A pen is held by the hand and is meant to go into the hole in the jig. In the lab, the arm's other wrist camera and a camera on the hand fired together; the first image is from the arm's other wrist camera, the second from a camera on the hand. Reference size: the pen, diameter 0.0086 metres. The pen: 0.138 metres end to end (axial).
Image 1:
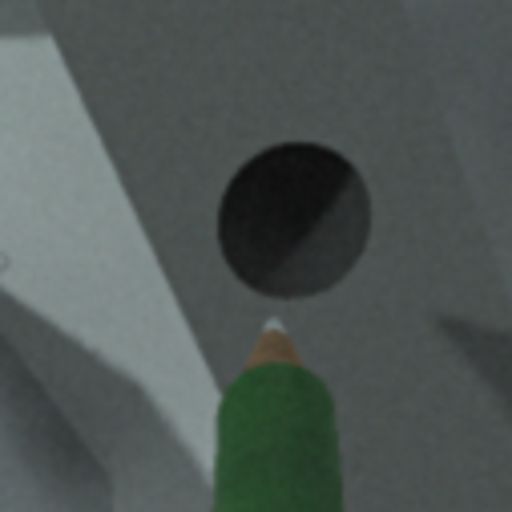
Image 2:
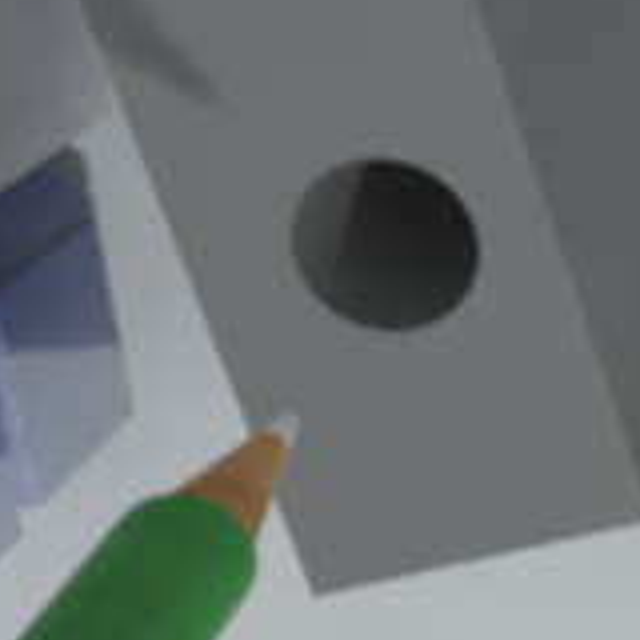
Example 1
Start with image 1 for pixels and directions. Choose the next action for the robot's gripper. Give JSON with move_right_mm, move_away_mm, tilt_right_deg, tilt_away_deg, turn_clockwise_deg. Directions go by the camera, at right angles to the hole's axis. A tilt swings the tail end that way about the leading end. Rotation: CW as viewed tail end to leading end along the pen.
{"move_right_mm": 2.7, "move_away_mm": 1.6, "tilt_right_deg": 1, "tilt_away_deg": 1, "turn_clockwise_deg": 0}
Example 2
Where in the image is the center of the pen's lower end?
(273, 323)
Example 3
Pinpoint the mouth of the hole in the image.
(294, 222)
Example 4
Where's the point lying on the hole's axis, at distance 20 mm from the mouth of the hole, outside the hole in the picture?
(303, 296)
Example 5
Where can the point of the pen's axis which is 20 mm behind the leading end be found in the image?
(275, 418)
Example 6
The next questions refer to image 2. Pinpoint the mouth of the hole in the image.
(385, 245)
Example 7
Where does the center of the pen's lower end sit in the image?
(292, 417)
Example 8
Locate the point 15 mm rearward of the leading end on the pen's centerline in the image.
(214, 518)
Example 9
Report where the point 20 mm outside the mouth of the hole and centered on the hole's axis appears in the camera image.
(297, 341)
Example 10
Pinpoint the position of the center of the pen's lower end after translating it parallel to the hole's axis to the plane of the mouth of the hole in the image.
(422, 267)
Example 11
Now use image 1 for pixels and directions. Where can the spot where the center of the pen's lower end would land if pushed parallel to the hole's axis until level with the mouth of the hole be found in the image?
(262, 210)
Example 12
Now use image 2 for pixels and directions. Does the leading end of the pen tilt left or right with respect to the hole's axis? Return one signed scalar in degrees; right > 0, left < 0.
-1
